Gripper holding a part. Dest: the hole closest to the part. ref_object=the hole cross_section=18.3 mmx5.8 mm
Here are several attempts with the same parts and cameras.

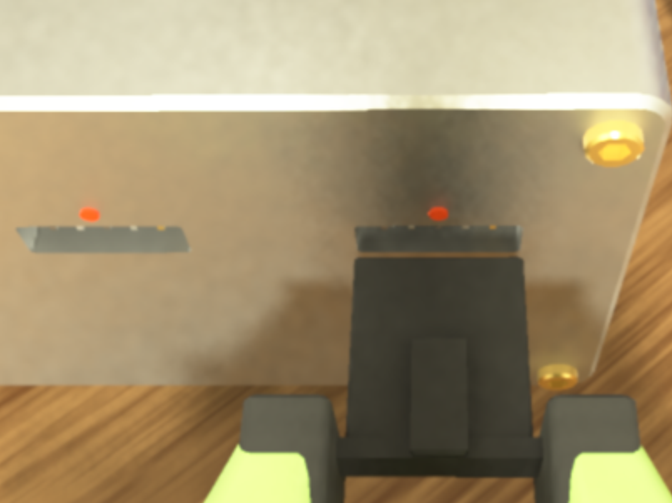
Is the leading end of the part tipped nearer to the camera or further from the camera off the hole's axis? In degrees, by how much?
0°

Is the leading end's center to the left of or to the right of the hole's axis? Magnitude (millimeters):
0.0 mm

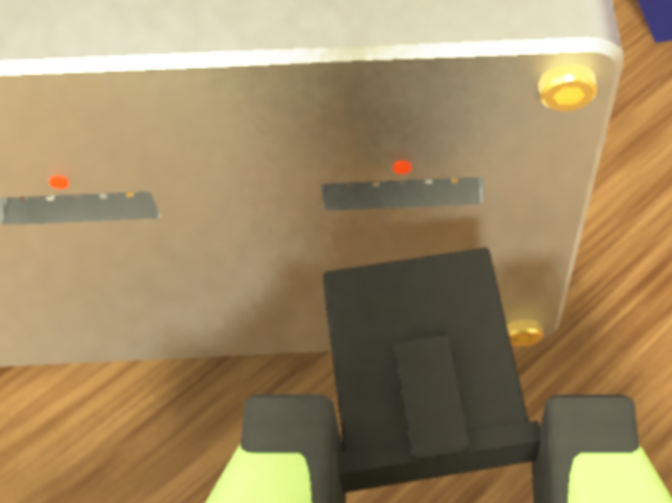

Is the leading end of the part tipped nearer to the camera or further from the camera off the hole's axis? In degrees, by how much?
0°

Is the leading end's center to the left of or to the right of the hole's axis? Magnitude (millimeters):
0.0 mm

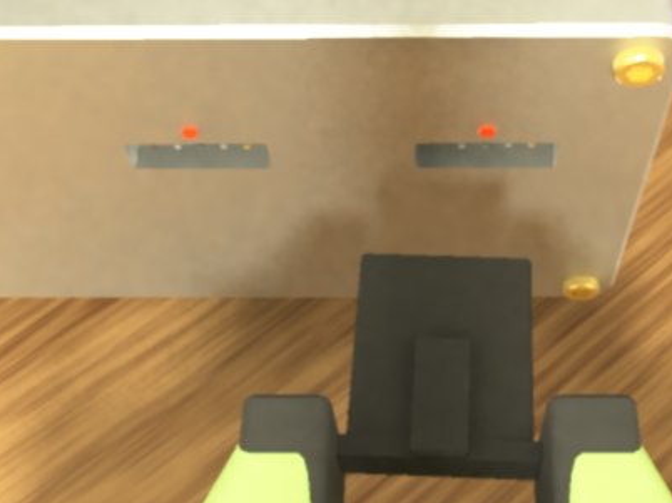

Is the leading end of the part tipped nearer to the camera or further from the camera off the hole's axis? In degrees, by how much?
0°

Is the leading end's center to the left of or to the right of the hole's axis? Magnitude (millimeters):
4.9 mm left

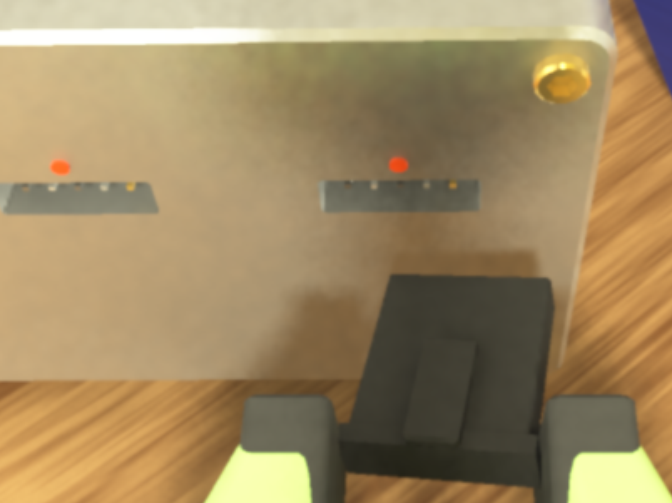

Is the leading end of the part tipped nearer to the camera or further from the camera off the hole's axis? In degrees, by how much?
6° further

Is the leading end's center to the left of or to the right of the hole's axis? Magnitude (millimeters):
8.0 mm right

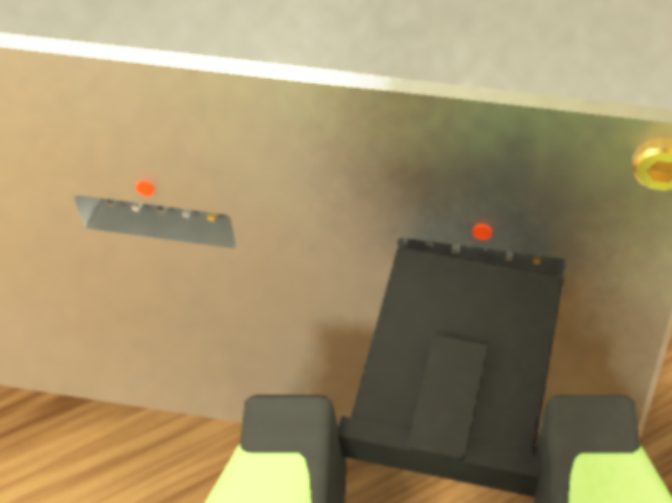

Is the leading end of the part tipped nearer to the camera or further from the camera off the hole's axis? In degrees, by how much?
10° nearer

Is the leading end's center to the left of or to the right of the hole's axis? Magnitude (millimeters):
0.0 mm

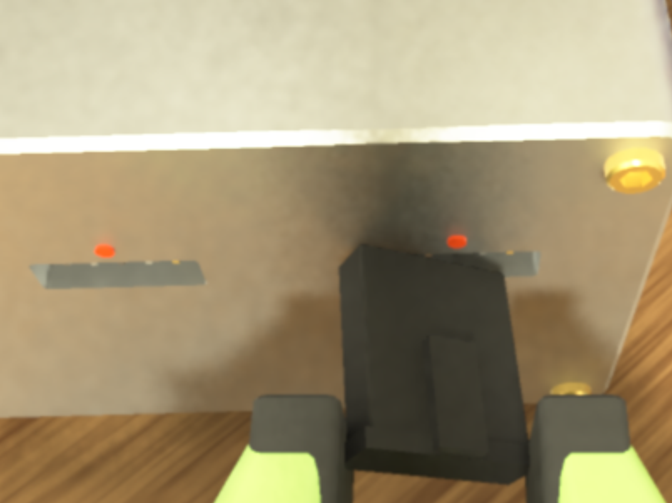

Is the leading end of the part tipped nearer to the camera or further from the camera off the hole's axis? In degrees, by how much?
0°

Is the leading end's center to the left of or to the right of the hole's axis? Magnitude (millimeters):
3.6 mm left

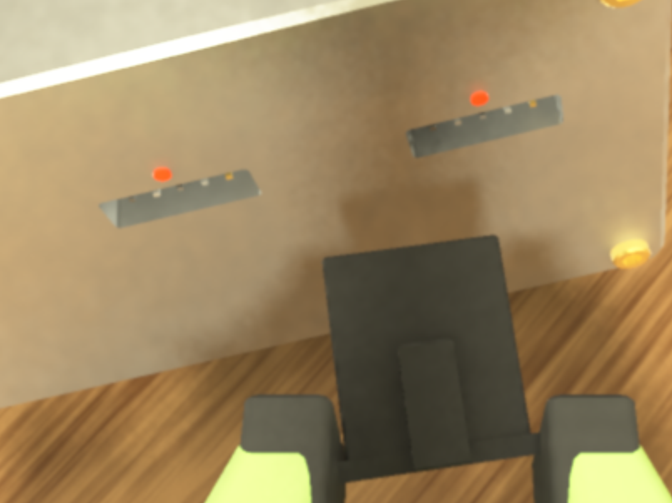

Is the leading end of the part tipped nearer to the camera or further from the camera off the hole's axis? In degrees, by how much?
19° nearer

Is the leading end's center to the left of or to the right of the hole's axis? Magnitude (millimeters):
10.9 mm left

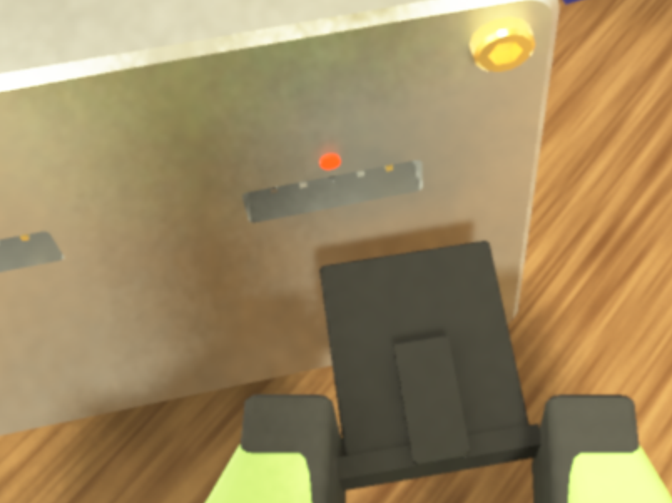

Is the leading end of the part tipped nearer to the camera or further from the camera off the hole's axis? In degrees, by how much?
7° nearer

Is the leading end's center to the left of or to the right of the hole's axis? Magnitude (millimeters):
5.5 mm right
